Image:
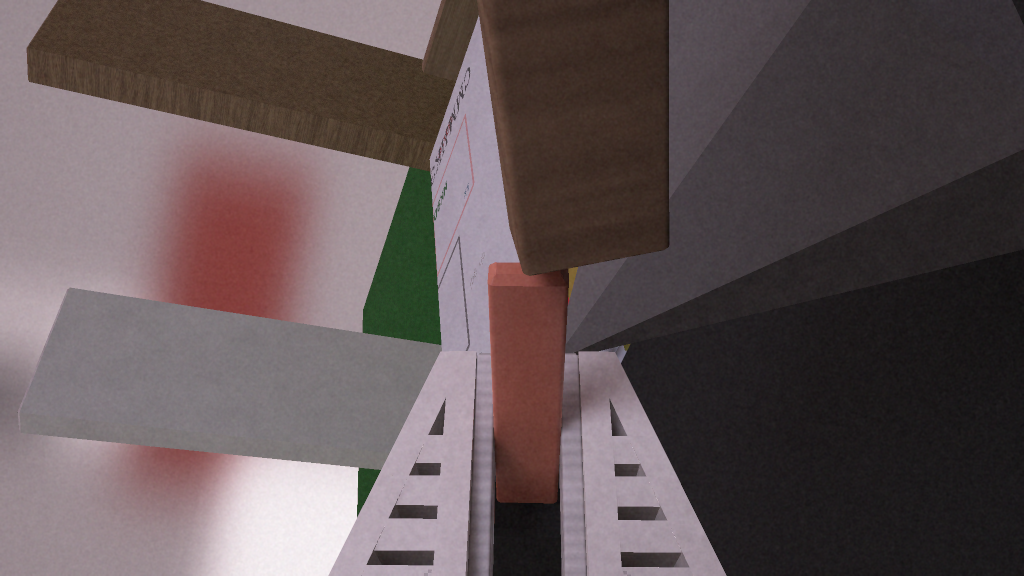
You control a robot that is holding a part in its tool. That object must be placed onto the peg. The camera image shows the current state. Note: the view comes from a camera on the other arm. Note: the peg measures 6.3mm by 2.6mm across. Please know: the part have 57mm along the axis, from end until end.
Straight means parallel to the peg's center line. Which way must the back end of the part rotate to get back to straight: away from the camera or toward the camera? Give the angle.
Toward the camera, 6°
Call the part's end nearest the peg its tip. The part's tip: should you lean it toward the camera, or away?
away
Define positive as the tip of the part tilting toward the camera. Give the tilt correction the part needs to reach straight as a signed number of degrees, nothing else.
-6
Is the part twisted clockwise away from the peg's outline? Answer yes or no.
No
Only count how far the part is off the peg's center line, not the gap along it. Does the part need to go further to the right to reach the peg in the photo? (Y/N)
N
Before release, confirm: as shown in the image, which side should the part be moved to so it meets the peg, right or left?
Left
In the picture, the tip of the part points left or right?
right
